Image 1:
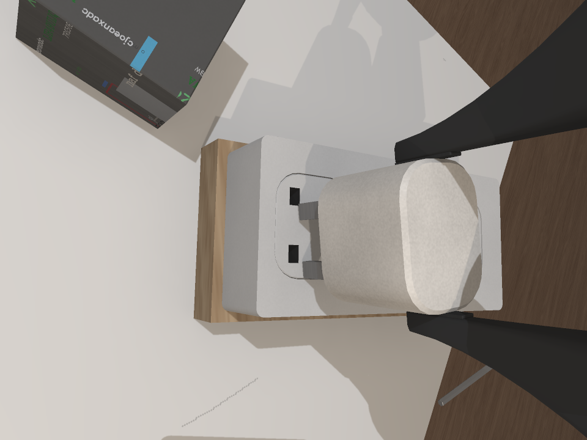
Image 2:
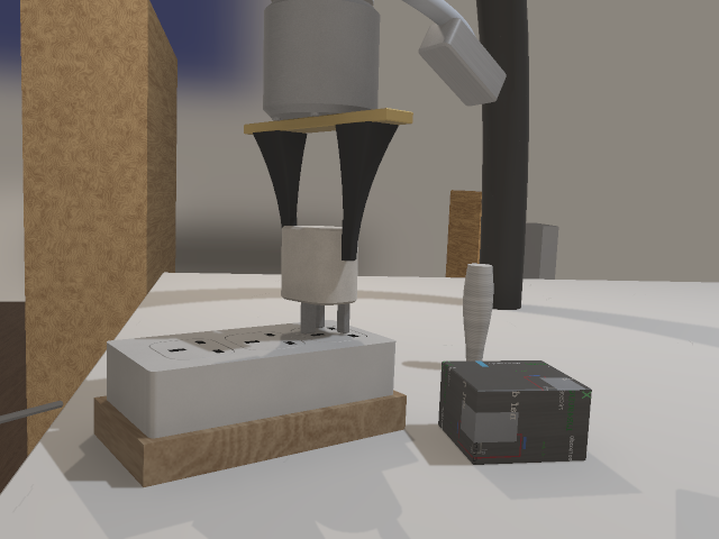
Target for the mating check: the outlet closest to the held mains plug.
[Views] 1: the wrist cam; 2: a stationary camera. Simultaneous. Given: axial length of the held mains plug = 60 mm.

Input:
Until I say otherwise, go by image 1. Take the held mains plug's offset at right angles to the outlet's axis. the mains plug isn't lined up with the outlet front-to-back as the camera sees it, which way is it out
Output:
back, away from the camera
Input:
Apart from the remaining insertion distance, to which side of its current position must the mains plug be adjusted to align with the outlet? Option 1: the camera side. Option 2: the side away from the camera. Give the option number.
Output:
1
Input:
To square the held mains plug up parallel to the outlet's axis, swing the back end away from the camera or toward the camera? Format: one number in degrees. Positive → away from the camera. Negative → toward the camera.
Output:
0
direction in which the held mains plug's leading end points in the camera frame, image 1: [-0.52, 0.05, 0.85]
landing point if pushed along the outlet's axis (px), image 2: [318, 332]
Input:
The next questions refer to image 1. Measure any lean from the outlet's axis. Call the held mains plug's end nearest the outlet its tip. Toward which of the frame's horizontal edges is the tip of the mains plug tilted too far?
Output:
Toward the top edge
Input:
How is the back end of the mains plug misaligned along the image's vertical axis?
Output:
Tilted down
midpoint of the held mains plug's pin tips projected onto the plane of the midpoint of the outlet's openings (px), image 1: [323, 238]
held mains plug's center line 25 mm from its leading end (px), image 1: [366, 237]
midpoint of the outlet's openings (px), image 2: [328, 333]
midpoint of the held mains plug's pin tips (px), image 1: [324, 238]
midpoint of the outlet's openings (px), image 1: [314, 226]
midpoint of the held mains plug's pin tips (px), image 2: [318, 331]
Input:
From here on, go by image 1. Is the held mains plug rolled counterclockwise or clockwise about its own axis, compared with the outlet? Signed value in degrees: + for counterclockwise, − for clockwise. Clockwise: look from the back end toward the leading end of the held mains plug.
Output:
+7
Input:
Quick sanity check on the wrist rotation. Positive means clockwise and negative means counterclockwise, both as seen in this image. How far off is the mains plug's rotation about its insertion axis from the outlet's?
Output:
-7°
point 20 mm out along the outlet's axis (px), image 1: [346, 222]
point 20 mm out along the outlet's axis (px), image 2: [329, 299]
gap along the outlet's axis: 0.7 mm
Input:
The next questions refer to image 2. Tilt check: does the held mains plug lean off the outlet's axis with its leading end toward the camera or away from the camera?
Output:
toward
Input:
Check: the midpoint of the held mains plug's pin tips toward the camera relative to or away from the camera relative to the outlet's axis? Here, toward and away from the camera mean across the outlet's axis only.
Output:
away
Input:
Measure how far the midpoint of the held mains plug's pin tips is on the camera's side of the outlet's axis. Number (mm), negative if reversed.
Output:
-1.3
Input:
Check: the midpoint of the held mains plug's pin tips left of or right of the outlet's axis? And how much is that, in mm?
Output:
6.1 mm left
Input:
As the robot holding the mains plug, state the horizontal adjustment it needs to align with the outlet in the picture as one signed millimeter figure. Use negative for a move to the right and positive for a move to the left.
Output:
-6.1 mm
